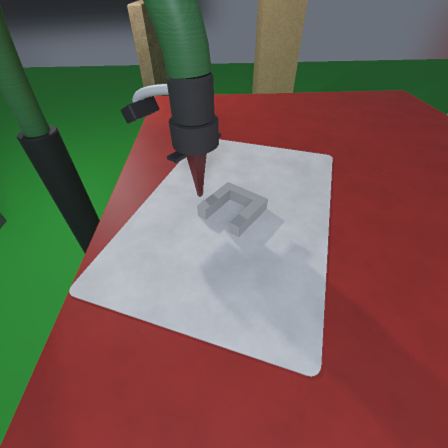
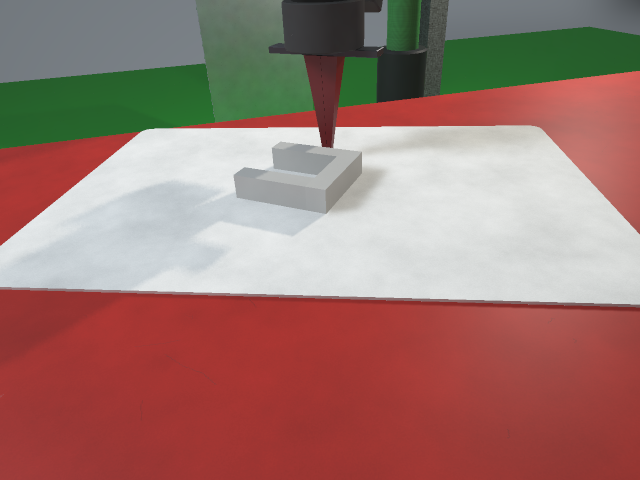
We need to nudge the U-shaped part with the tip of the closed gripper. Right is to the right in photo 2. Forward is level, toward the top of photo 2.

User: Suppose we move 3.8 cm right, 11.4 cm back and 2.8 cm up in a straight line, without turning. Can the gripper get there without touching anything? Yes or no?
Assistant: No
